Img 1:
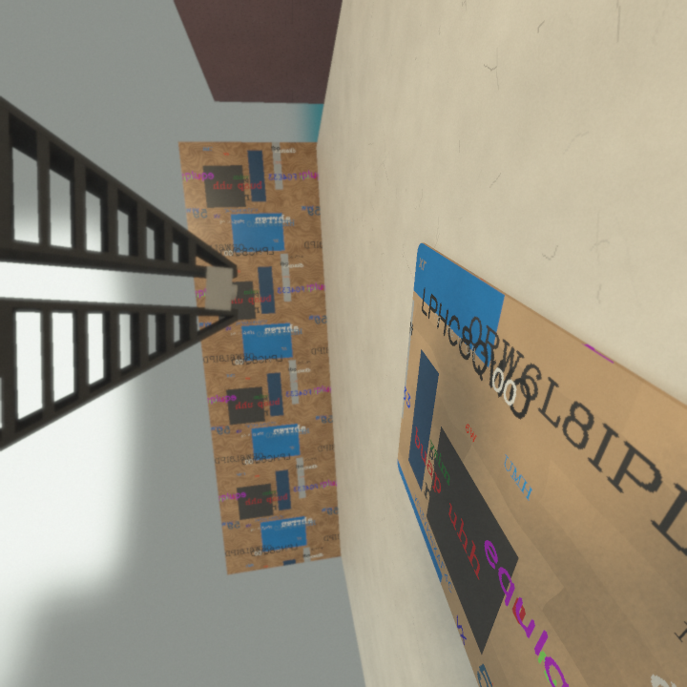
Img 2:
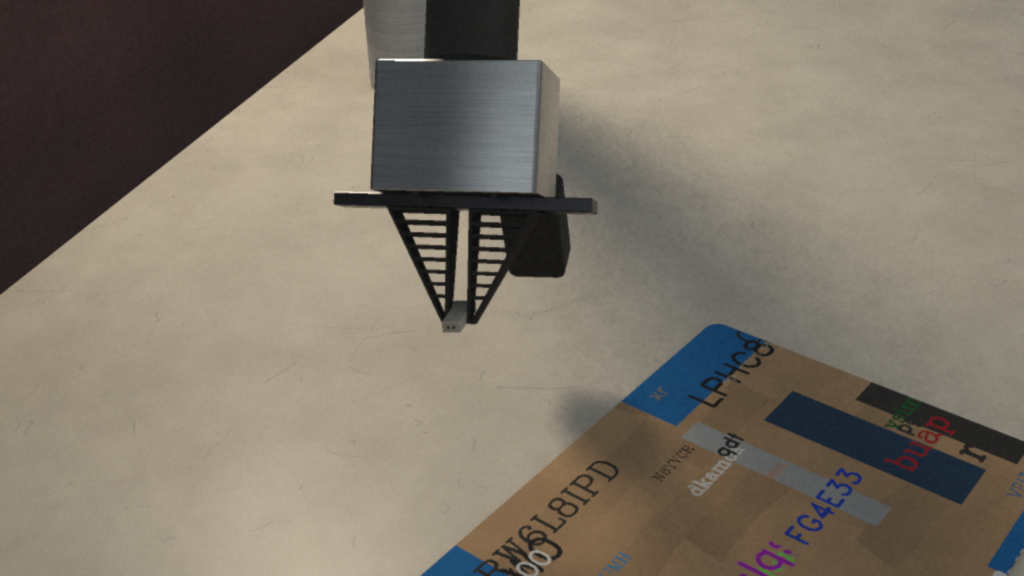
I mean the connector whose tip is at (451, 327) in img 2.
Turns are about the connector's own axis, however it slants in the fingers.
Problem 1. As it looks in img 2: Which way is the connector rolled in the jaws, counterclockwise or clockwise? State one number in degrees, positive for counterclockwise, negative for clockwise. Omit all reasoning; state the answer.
+4
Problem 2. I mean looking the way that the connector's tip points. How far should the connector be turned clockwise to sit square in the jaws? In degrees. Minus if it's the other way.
-4
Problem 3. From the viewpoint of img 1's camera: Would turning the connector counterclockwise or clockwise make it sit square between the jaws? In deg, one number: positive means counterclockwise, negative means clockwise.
+4
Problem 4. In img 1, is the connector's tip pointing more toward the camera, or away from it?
away
